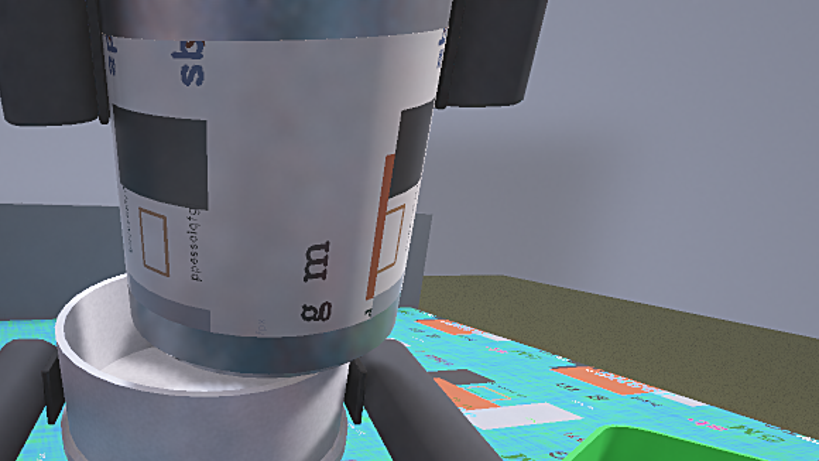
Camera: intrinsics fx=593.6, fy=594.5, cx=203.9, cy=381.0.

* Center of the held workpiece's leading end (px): (260, 313)
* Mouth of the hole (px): (204, 316)
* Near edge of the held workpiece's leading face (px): (264, 378)
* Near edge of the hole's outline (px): (195, 391)
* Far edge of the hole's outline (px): (210, 266)
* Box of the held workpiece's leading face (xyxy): [144, 267, 380, 377]
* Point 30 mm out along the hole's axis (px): (204, 136)
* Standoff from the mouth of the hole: 2.3 mm
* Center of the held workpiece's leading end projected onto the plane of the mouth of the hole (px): (260, 325)
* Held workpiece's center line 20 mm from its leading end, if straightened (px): (267, 194)
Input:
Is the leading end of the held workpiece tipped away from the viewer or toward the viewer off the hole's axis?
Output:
Away
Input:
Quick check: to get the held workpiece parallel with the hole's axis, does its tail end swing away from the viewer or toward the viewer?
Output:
Away
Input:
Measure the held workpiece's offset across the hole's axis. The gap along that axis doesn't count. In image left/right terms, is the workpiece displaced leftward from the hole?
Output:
No
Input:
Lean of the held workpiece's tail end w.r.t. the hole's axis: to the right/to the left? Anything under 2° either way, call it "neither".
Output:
neither
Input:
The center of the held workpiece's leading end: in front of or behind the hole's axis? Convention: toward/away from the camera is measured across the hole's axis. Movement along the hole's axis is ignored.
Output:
In front
